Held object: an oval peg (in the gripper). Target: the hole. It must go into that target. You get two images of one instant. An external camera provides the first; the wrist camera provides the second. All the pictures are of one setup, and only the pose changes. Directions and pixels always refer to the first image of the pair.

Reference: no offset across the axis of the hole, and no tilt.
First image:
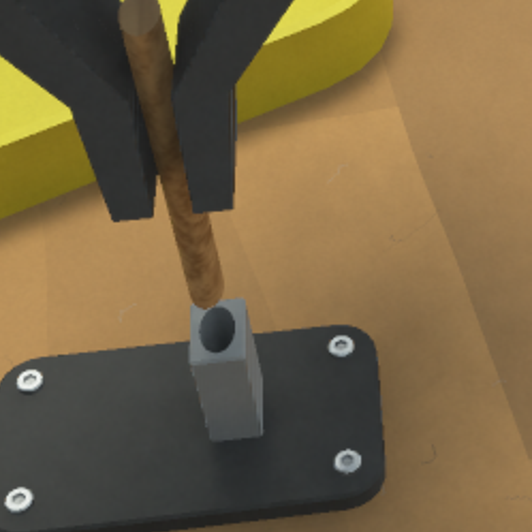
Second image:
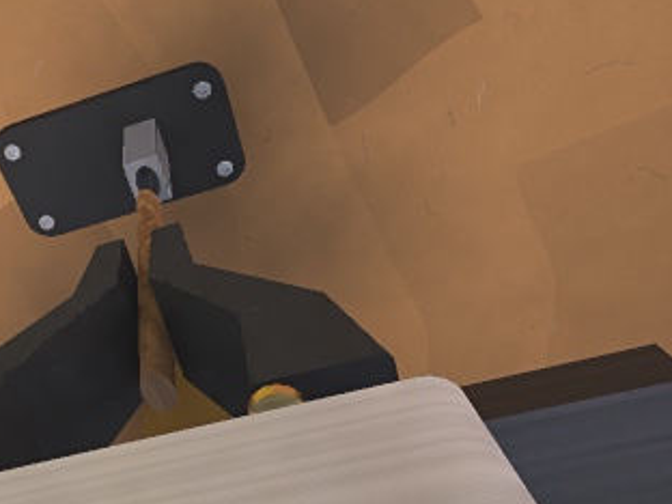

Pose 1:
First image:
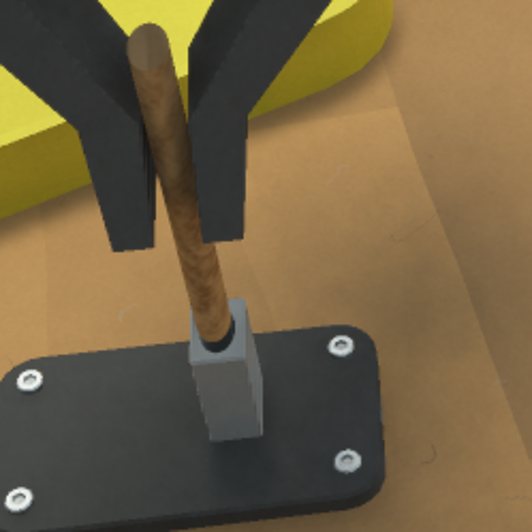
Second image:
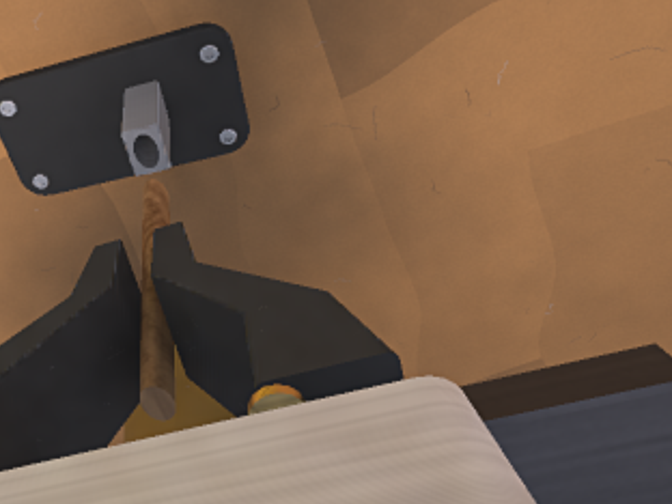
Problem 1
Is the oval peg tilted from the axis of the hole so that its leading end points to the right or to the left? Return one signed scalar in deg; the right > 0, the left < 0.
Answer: 0

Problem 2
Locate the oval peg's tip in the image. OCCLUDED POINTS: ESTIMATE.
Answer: x=212, y=318

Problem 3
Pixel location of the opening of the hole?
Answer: x=217, y=329

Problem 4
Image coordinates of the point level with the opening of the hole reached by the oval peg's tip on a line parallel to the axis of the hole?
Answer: x=222, y=357
